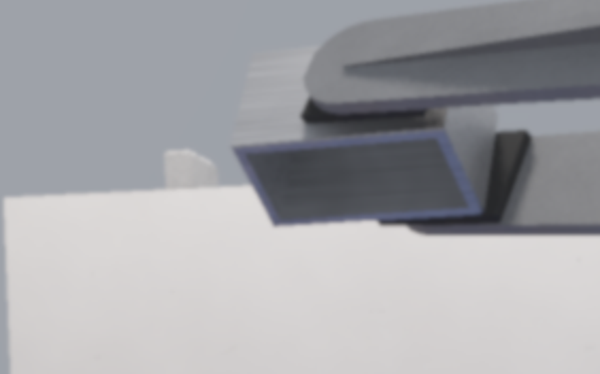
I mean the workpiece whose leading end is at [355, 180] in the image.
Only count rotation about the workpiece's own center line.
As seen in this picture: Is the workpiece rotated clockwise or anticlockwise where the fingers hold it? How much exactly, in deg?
Clockwise, 10°
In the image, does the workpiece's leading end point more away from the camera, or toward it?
Toward
